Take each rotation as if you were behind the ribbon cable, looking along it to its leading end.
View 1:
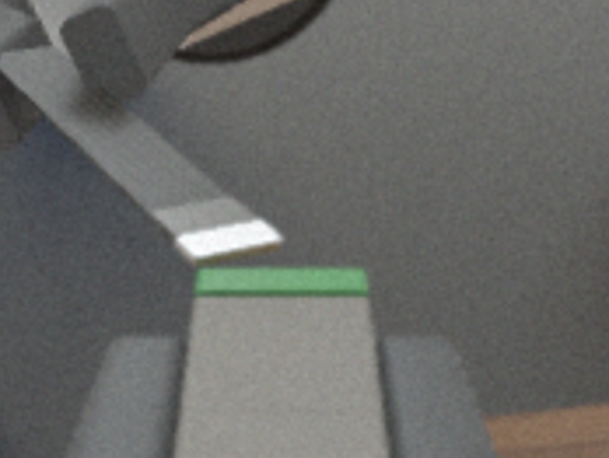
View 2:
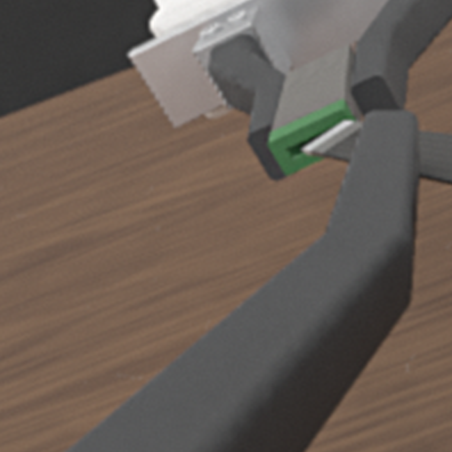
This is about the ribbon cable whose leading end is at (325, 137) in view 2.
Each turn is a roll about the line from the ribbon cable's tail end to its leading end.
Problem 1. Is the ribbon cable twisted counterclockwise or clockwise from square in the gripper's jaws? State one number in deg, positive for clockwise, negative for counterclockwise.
-31
